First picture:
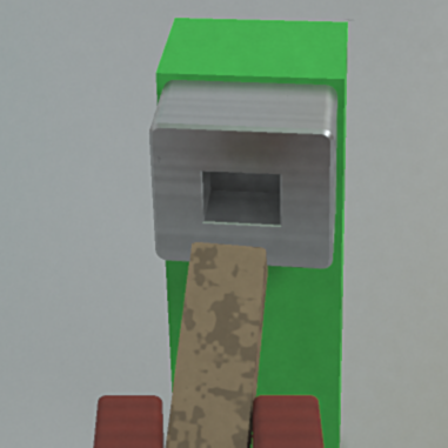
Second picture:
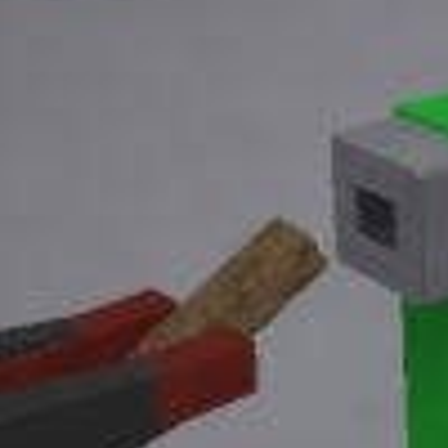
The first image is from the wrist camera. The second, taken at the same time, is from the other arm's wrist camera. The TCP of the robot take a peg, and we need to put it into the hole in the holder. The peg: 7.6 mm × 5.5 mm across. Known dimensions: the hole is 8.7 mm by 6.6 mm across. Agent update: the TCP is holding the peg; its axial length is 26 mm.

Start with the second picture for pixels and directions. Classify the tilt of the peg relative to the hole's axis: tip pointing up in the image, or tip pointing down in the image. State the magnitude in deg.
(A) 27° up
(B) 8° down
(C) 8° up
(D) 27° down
A

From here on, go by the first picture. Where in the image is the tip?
(230, 254)

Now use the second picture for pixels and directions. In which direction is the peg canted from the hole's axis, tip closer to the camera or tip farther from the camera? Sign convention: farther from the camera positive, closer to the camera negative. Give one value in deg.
-15

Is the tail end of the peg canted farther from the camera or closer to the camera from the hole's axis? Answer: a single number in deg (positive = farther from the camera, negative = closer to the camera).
15

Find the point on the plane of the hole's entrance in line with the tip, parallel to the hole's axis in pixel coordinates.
(375, 219)

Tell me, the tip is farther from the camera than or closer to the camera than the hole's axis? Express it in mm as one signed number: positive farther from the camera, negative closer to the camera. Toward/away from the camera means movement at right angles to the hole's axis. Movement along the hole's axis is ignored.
0.1

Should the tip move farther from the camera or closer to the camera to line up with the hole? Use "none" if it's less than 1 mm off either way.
none

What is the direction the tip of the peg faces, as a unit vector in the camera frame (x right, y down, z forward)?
[0.69, -0.64, 0.34]

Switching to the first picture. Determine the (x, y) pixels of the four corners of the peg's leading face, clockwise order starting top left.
(196, 242), (262, 247), (264, 266), (200, 260)

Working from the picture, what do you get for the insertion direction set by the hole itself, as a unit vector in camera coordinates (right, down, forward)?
[0.16, -0.42, 0.89]

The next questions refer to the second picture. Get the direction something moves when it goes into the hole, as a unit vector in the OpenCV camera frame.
[0.80, -0.18, 0.57]

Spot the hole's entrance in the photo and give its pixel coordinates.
(375, 219)

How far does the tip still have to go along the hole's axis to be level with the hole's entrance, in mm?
10.5 mm

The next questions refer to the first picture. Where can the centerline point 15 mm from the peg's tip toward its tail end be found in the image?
(214, 395)

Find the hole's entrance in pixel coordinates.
(241, 199)

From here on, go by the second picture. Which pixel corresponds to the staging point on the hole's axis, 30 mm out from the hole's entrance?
(165, 276)

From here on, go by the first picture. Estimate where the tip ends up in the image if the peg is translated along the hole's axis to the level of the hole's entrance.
(240, 199)

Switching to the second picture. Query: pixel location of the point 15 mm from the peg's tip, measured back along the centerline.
(216, 321)

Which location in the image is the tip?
(304, 239)

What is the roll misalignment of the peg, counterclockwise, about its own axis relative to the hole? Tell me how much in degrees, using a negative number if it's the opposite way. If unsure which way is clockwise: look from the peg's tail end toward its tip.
-1
